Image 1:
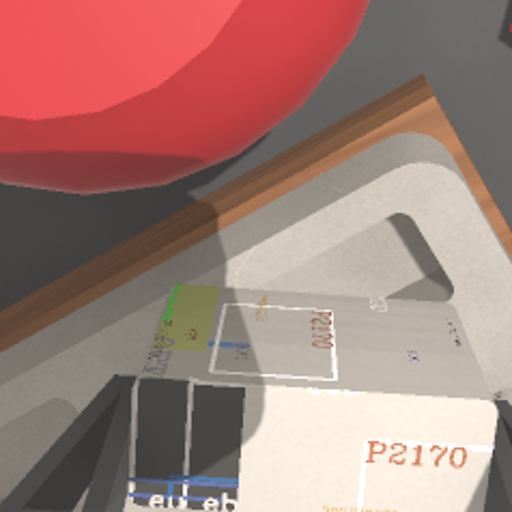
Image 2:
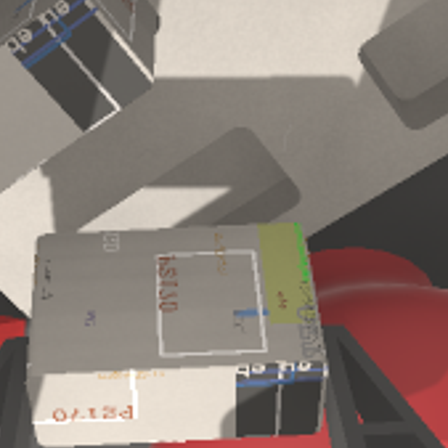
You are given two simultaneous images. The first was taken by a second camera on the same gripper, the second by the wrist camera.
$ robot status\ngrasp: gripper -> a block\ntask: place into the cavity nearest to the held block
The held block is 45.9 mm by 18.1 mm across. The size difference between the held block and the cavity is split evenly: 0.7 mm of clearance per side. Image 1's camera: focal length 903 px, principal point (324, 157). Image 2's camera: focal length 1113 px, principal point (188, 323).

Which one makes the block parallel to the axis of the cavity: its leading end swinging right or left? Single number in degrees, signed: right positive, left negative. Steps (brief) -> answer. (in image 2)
Leading end at (171, 265)
30 mm back along its center line: (178, 398)
If it were straight, that would be at (170, 379)
The difference has a component of 8.5 px right
At about 6.42 px/mm, that's 8.5 / 6.42 = 1.3 mm
Its rear end leans asin(1.3 / 30) = 2° that way, so its leading end points left
Final answer: 2
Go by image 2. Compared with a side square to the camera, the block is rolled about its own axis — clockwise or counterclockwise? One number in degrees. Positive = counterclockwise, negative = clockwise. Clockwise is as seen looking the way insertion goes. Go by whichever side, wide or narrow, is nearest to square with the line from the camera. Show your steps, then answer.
Across its leading end, its midline runs from (40, 271) to (302, 260)
Square to the camera, that would run from (40, 272) to (302, 259)
So it's rolled about 0°
Final answer: 0
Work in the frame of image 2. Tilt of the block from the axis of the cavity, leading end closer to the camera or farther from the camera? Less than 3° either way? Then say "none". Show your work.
If it were straight, the block would be seen about 36° from end-on
It's seen about 44° from end-on
Its rear end leans 44 - 36 = 8° farther from the camera, so its leading end points closer to the camera
Final answer: closer
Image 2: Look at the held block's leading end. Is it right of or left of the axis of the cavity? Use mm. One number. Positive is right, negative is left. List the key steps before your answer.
Leading end at (171, 265), cavity at (168, 229)
Gap along the axis ≈ 10.2 mm
Pushed straight in, it lands at (172, 233)
Its miss has a component of 3.8 px right
Scale that way ≈ 5.48 px/mm
Offset = 3.8 / 5.48 = 0.7 mm
Final answer: 0.7
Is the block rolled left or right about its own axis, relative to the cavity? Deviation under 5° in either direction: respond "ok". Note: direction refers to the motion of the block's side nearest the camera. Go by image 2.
right
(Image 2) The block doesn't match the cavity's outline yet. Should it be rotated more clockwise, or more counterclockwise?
It should be rotated more counterclockwise.
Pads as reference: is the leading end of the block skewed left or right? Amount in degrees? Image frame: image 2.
0°
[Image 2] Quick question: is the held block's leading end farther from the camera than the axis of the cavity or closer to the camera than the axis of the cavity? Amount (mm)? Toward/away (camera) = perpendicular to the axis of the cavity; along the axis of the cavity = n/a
farther, 0.9 mm
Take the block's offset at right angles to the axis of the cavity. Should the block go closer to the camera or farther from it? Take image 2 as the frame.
Closer
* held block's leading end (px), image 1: (310, 345)
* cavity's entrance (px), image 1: (311, 316)
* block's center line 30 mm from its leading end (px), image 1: (311, 447)
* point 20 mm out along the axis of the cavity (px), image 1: (315, 387)
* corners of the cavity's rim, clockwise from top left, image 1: (163, 338), (405, 207), (459, 295), (225, 416)
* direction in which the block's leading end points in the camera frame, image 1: [-0.02, -0.23, 0.97]
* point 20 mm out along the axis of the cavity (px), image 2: (167, 295)
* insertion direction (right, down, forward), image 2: [0.00, -0.62, 0.78]
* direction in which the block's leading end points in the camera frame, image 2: [-0.04, -0.73, 0.68]
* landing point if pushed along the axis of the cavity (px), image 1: (308, 311)
